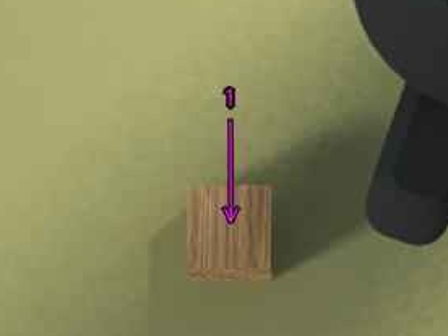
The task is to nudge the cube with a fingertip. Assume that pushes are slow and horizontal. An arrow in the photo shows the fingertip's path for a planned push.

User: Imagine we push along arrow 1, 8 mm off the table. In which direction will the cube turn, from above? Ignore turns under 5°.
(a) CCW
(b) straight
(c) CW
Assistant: b
